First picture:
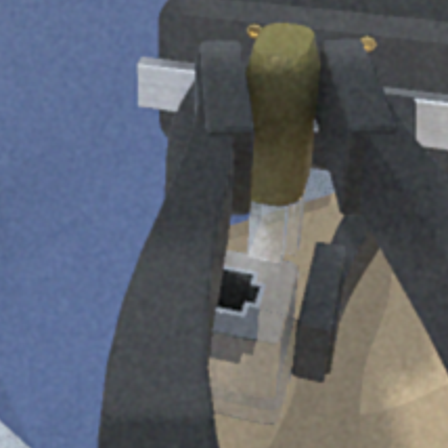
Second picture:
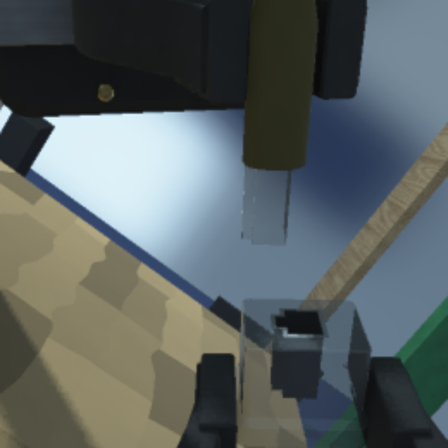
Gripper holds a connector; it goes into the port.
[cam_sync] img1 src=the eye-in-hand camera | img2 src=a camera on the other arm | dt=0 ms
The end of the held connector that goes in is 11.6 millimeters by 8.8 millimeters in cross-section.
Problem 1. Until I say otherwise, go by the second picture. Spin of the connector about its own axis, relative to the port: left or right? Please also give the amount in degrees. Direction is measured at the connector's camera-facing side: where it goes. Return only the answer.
Left, 1.9°
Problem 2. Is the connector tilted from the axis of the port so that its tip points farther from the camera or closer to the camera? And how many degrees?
0.0°
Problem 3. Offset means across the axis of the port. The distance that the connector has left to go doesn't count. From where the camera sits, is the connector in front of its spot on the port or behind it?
behind
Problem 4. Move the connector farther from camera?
No
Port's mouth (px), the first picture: (231, 289)
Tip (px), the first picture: (270, 242)
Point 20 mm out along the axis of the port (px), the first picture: (233, 215)
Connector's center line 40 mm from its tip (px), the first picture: (282, 64)
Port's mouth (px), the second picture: (303, 322)
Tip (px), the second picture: (268, 236)
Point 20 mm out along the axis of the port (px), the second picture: (312, 230)
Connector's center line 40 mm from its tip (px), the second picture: (282, 14)
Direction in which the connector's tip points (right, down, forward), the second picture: [0.00, 0.85, 0.52]
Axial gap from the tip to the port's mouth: 17.5 mm
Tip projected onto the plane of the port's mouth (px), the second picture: (263, 315)
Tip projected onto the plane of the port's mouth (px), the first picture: (266, 308)
